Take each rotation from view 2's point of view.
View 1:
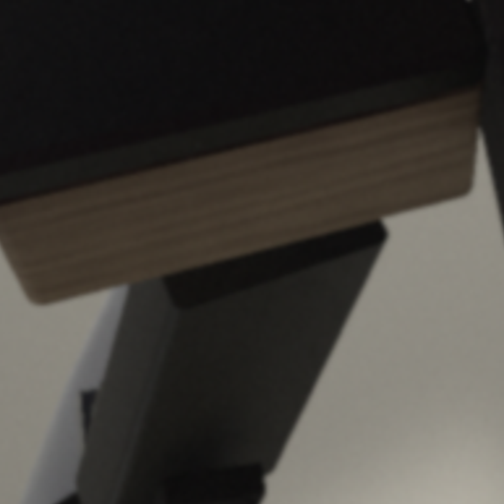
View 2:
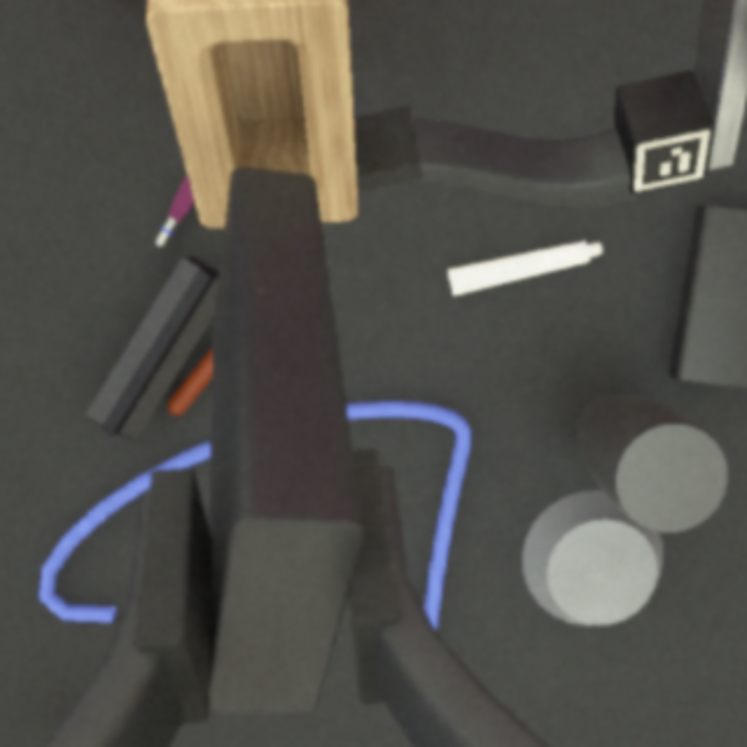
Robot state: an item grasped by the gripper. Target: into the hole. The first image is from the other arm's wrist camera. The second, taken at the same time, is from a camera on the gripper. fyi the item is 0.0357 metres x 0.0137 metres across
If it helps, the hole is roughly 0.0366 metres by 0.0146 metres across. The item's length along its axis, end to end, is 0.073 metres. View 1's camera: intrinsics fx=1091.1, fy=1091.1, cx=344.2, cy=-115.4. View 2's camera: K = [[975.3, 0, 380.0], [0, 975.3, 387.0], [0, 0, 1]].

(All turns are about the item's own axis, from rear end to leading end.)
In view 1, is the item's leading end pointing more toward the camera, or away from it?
toward
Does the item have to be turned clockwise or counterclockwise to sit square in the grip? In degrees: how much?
14° counterclockwise
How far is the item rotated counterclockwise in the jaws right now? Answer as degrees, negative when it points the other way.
-14
